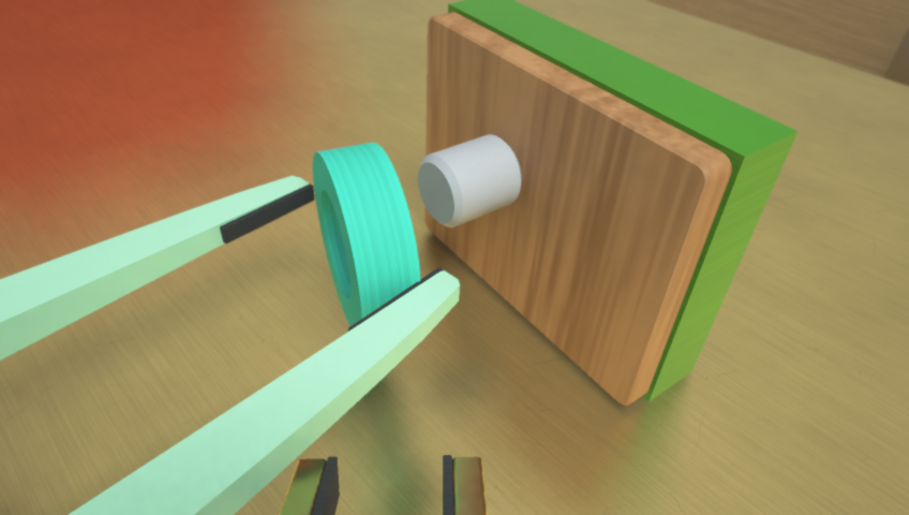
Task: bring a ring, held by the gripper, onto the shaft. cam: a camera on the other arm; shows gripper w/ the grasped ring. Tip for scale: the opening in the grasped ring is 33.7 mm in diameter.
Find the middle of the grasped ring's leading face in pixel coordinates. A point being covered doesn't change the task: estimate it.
(390, 232)
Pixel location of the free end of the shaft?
(435, 193)
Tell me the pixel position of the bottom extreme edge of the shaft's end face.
(447, 223)
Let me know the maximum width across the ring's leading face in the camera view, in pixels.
182
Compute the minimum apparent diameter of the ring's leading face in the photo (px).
41
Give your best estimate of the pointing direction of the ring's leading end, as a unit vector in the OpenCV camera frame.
[0.93, -0.22, 0.31]
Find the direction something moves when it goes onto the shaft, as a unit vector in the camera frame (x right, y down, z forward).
[0.81, -0.36, 0.47]
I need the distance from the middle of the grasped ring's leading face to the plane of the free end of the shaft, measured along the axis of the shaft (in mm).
19.1
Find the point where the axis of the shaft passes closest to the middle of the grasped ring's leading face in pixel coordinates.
(384, 212)
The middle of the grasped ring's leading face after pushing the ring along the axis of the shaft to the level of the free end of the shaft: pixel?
(440, 212)
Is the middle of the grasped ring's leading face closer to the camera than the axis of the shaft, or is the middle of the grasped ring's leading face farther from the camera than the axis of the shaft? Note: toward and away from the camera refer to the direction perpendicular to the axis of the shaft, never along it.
farther
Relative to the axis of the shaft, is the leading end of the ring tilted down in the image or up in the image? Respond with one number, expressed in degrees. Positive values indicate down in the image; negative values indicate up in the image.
9
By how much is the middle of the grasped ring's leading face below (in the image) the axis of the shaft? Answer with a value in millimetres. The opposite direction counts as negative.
6.5
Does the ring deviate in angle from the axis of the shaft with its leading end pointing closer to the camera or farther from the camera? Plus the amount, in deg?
11° closer
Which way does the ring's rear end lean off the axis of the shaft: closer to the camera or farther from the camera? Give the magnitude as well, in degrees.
11° farther
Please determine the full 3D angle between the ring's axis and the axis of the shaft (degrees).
14
